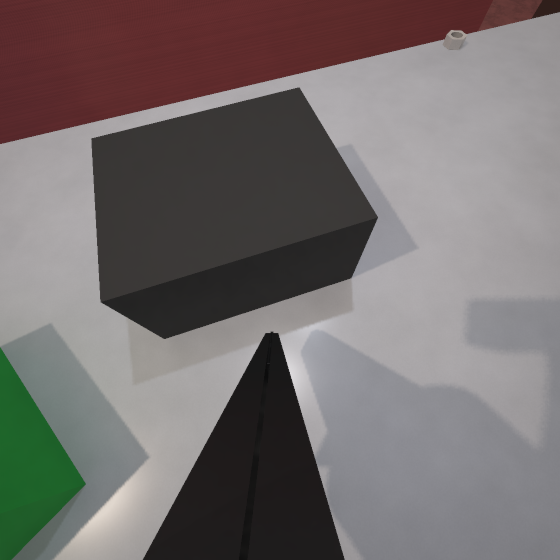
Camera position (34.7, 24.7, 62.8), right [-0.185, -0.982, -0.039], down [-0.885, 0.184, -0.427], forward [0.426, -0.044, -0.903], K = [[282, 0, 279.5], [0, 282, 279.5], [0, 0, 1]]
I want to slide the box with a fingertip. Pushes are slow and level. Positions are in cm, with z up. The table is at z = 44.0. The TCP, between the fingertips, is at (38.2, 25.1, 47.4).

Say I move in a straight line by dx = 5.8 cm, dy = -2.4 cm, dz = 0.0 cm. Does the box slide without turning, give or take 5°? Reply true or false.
false
